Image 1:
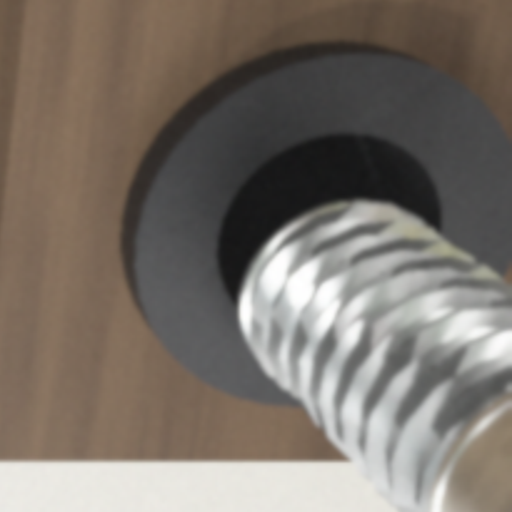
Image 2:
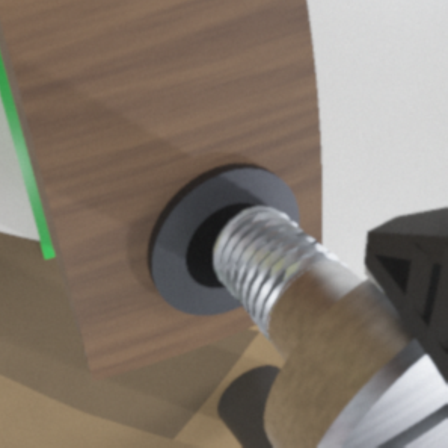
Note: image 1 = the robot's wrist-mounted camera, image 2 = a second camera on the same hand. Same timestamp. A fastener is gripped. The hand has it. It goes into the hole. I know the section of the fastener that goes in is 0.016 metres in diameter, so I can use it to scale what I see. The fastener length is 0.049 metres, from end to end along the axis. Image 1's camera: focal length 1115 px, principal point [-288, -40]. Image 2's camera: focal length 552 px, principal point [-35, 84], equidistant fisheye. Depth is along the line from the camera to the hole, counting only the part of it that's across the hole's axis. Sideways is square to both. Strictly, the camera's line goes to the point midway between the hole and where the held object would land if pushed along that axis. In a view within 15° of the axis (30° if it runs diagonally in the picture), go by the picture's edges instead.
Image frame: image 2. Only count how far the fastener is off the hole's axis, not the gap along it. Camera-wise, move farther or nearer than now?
Nearer
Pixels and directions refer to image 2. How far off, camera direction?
1.7 mm too far from the camera.
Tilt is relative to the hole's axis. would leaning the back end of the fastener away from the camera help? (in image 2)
yes
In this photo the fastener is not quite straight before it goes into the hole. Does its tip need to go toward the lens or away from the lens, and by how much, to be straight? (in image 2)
Toward the lens, 2°
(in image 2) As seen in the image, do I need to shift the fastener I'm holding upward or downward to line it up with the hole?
downward
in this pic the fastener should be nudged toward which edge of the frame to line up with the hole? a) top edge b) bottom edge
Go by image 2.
b
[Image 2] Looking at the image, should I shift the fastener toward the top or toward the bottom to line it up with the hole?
Shift it toward the bottom of the image.
